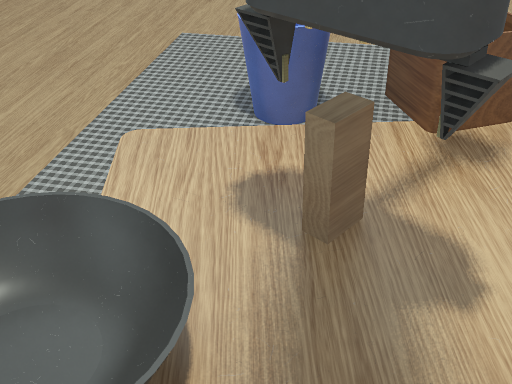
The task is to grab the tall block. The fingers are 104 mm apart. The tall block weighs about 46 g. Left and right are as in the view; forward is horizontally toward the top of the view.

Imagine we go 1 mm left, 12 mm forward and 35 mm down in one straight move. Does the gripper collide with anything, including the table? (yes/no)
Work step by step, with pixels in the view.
Path of the gripper's tip: (355, 106) to (345, 149)
Height above the table: 97 mm to 61 mm
Nothing is in the way.
Answer: no
